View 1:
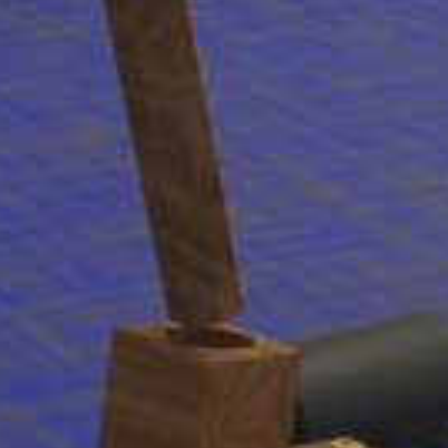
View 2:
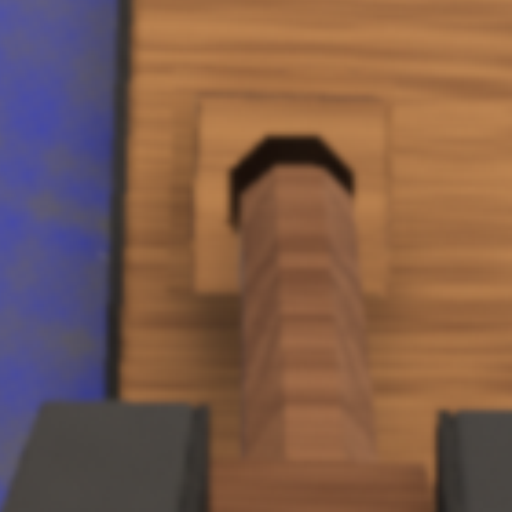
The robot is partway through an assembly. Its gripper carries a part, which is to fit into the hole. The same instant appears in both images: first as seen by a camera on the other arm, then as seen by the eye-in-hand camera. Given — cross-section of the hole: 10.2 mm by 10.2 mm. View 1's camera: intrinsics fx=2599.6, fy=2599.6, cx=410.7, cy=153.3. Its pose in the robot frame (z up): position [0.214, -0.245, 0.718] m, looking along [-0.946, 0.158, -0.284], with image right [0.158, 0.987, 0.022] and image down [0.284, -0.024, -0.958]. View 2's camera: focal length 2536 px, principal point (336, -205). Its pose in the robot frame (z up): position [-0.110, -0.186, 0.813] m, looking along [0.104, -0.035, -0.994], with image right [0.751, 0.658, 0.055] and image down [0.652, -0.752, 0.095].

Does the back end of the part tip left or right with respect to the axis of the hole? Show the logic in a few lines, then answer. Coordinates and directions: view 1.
Tip at (207, 307)
30 mm back along its center line: (161, 74)
If it were straight, that would be at (241, 53)
The difference has a component of 75.1 px left
At about 8.9 px/mm, that's 75.1 / 8.9 = 8.4 mm
Its back end leans asin(8.4 / 30) = 16° that way, so its tip points right
=> Left
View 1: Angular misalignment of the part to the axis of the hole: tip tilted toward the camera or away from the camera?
Away
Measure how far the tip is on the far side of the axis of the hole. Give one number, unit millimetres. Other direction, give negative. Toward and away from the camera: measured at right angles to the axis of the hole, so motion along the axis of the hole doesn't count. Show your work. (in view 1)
Tip at (207, 307), hole at (208, 336)
Gap along the axis ≈ 3.7 mm
Pushed straight in, it lands at (203, 338)
Its miss has a component of 2.1 px toward the camera
Scale that way ≈ 1.99 px/mm
Offset = 2.1 / 1.99 = 1.1 mm
=> -1.1
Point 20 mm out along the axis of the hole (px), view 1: (230, 169)
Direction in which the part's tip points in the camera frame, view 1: [0.14, 0.89, 0.44]
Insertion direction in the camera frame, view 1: [-0.14, 0.98, 0.15]
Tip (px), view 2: (296, 216)
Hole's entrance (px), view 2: (291, 198)
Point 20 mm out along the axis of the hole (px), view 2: (302, 218)
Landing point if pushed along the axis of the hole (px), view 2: (294, 213)
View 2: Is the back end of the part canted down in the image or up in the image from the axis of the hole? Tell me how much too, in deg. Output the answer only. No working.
Down, 24 degrees
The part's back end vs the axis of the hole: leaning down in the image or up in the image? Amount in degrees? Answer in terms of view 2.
Down, 24 degrees
